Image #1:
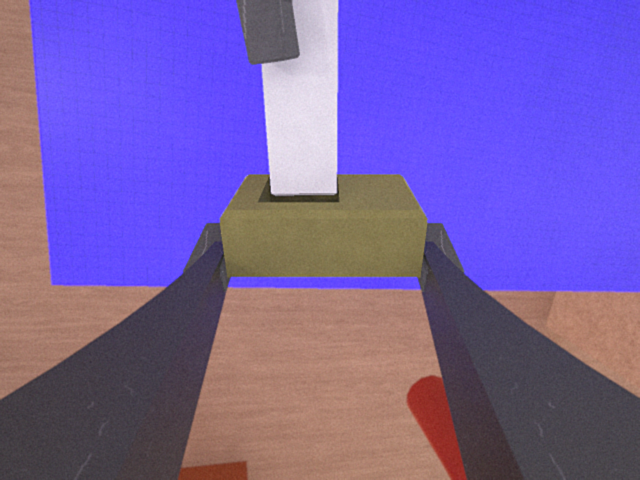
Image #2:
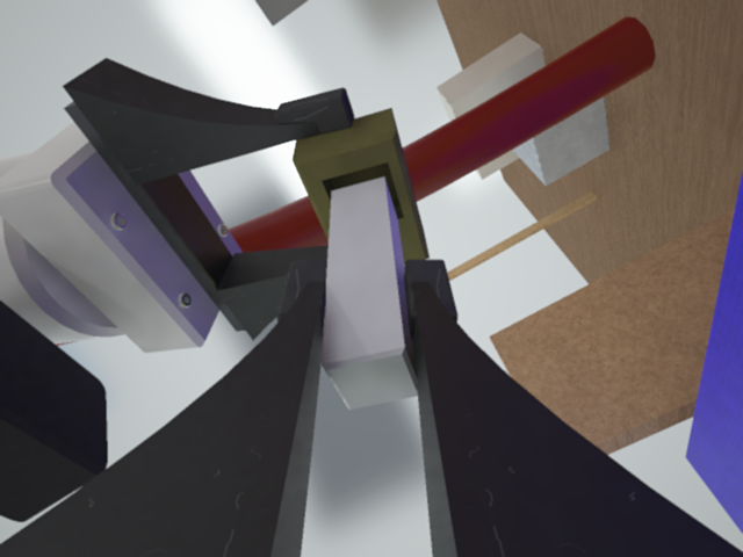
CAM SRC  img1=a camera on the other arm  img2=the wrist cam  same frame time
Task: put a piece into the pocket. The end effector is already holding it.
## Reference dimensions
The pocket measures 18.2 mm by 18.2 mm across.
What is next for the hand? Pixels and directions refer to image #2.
It's lined up and straight, so push it straight in.
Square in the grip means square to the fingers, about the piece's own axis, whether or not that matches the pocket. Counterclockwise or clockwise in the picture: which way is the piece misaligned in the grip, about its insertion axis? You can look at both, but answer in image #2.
counterclockwise
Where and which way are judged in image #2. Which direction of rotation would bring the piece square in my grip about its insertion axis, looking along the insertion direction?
Clockwise
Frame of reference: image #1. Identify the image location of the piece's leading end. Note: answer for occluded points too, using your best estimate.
(305, 185)
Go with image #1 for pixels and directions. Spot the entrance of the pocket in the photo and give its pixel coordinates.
(301, 188)
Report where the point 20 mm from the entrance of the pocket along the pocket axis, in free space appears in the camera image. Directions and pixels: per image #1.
(298, 102)
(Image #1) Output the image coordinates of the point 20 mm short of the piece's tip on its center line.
(303, 98)
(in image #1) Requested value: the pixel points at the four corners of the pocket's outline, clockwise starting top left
(268, 177), (337, 177), (339, 202), (257, 202)
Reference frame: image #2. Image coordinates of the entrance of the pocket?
(364, 199)
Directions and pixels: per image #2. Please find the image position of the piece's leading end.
(365, 204)
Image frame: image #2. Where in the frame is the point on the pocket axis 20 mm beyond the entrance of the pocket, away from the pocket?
(366, 244)
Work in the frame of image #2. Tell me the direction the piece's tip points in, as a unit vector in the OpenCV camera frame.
[-0.05, -0.66, 0.75]
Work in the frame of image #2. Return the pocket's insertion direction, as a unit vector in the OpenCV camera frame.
[-0.05, -0.66, 0.75]
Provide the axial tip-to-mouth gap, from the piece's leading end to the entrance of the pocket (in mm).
0.8
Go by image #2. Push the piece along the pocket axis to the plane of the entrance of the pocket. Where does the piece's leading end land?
(365, 203)
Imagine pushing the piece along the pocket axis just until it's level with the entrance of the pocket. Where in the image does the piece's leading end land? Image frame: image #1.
(305, 188)
